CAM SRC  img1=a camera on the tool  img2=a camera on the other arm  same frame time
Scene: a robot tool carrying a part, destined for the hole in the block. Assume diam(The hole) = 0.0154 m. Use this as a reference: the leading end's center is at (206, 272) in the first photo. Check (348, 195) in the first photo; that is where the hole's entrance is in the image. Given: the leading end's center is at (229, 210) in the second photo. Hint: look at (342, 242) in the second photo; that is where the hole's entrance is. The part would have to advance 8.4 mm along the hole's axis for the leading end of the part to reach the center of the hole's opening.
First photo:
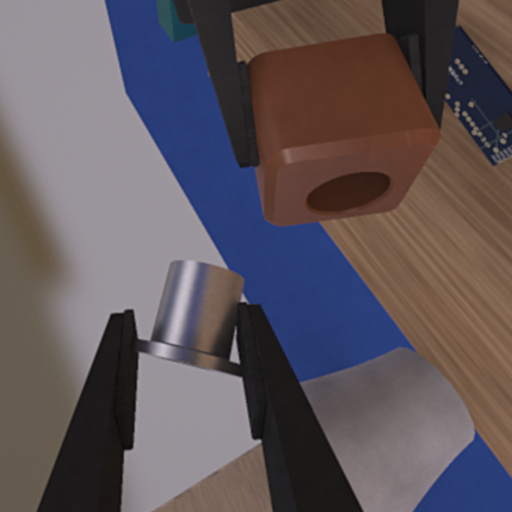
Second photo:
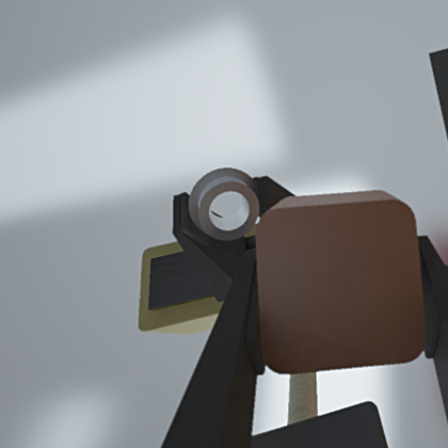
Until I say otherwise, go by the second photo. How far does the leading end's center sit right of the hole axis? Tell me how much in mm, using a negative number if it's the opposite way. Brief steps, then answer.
Leading end at (229, 210), hole at (342, 242)
Gap along the axis ≈ 8.4 mm
Pushed straight in, it lands at (220, 215)
Its miss has a component of 123.4 px left
Scale that way ≈ 4.21 px/mm
Offset = 123.4 / 4.21 = 29.3 mm
So: -29.3
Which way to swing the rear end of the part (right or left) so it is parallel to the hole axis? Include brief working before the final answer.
Leading end at (229, 210)
10 mm back along its center line: (227, 204)
If it were straight, that would be at (239, 206)
The difference has a component of 11.5 px left
At about 3.53 px/mm, that's 11.5 / 3.53 = 3.3 mm
Its rear end leans asin(3.3 / 10) = 19° that way, so its leading end points right
So: right
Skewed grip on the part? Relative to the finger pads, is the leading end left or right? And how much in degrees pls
17° right
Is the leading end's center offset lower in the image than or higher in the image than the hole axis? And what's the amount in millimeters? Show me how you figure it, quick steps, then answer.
Leading end at (229, 210), hole at (342, 242)
Gap along the axis ≈ 8.4 mm
Pushed straight in, it lands at (220, 215)
Its miss has a component of 28.0 px up in the image
Scale that way ≈ 4.28 px/mm
Offset = 28.0 / 4.28 = 6.5 mm
So: 6.5 mm higher
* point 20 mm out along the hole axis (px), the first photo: (381, 301)
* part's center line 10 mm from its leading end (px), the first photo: (195, 323)
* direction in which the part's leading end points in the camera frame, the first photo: [0.22, -0.89, 0.40]
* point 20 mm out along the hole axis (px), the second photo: (341, 227)
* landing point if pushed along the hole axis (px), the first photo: (202, 234)
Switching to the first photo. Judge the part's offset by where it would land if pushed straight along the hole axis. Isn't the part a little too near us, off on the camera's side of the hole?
No
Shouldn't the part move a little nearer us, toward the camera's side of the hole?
Yes
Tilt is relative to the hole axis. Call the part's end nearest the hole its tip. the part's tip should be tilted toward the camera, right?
no
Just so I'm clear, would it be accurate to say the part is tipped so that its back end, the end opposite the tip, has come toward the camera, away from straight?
No
